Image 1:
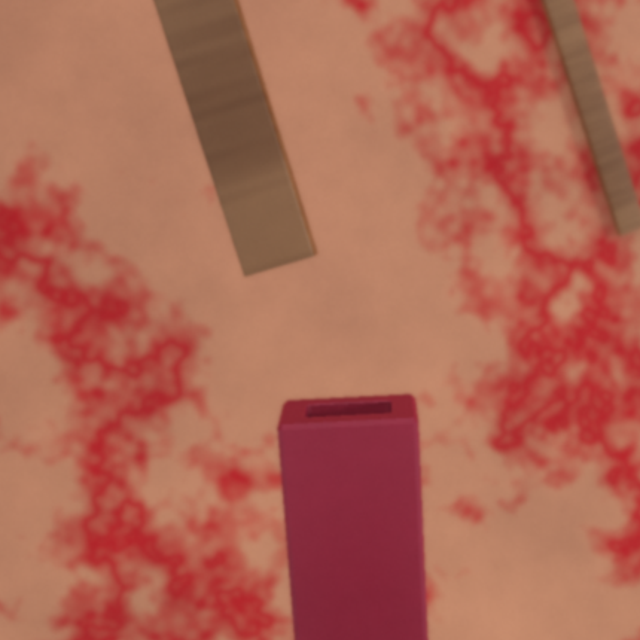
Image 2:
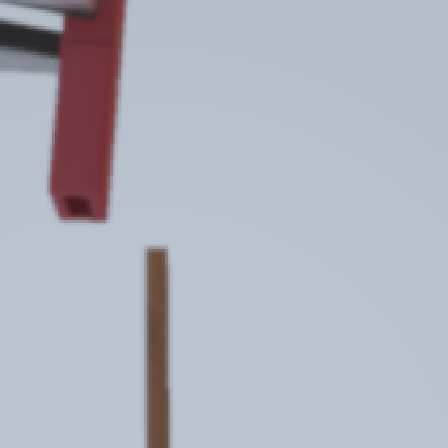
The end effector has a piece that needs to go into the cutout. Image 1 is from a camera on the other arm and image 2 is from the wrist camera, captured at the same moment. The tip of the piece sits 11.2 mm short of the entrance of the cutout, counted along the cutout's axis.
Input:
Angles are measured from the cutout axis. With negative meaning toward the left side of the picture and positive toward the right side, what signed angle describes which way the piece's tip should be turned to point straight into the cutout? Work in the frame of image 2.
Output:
+3.5°
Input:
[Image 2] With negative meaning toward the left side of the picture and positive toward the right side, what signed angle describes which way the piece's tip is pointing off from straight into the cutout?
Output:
-3.5°
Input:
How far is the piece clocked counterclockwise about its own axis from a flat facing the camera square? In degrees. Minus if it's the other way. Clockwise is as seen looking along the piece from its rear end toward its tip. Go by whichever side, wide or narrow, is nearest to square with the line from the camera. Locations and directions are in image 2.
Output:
-0.9
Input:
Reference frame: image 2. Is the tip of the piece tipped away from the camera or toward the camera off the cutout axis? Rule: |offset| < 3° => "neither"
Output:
away
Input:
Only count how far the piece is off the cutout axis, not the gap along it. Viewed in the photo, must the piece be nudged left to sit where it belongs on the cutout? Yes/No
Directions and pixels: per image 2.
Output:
Yes
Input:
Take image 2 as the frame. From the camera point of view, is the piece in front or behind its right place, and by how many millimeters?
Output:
In front, 8 mm
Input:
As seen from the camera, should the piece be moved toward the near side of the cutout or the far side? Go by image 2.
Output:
far
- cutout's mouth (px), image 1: (348, 408)
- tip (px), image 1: (281, 265)
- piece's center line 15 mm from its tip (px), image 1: (234, 117)
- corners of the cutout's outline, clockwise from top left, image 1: (306, 404), (391, 400), (392, 412), (303, 417)
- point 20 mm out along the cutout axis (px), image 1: (334, 189)
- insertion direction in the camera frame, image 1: [0.04, 0.95, 0.30]
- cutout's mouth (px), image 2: (78, 207)
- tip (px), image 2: (156, 261)
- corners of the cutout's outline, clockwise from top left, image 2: (63, 196), (87, 197), (93, 217), (69, 216)
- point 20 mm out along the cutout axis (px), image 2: (68, 322)
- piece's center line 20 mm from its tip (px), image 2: (157, 370)
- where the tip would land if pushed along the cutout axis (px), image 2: (161, 195)
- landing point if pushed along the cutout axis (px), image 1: (289, 372)
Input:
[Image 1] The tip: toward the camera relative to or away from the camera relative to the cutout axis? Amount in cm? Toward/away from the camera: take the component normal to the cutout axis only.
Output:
away, 1.5 cm
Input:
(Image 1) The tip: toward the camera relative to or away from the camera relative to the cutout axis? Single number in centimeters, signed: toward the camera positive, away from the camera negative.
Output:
-1.5
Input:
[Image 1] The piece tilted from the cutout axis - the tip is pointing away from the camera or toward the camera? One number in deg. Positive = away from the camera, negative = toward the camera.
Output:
-6.3
